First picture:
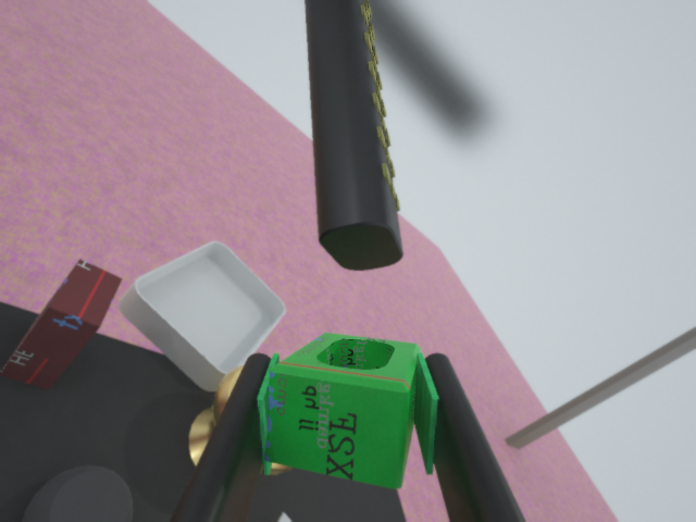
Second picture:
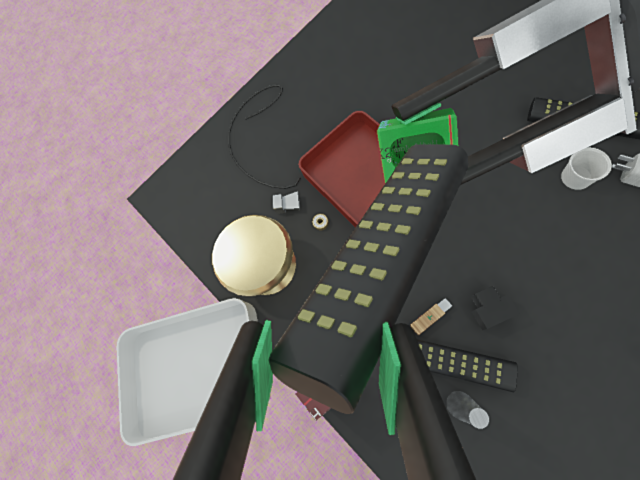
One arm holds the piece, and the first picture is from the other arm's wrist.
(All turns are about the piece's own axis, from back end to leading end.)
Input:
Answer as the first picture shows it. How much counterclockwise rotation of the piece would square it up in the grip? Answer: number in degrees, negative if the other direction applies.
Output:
19

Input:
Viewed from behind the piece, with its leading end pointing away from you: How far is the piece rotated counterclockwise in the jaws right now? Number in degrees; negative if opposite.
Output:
19
